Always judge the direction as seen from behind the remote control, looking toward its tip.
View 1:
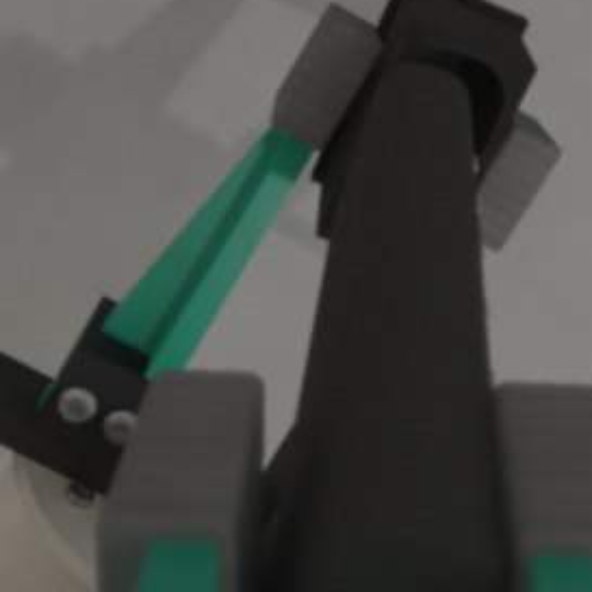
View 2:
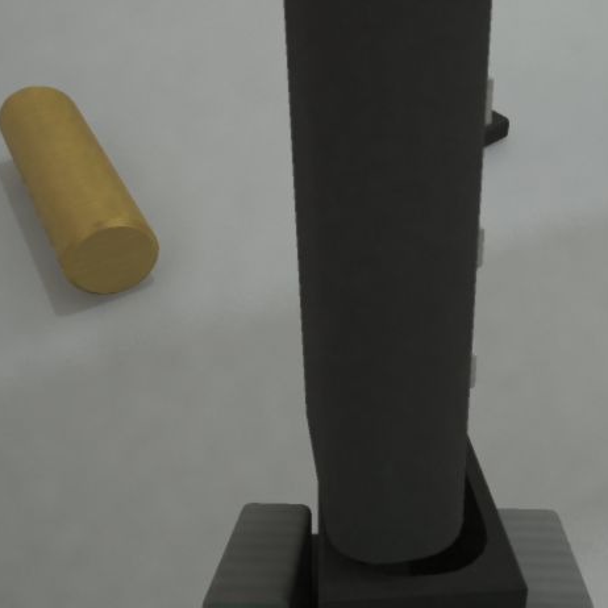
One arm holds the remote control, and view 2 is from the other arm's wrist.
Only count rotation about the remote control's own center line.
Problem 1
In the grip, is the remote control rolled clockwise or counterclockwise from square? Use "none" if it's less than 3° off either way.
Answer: Clockwise
